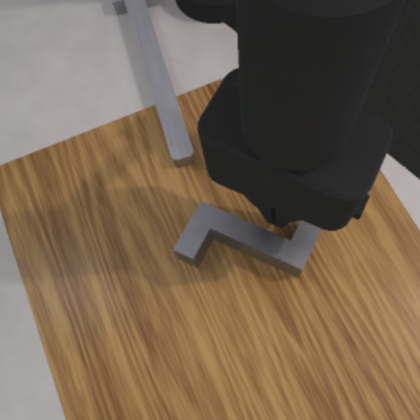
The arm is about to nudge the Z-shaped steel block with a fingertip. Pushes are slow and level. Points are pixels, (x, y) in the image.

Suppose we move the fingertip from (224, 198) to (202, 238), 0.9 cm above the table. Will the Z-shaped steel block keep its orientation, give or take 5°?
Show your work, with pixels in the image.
In the image, it goes mostly down.
The center of mass is at (250, 240).
The push's line passes left of the center of mass.
Pushing down, left of the center of mass, turns it counterclockwise.
Answer: No
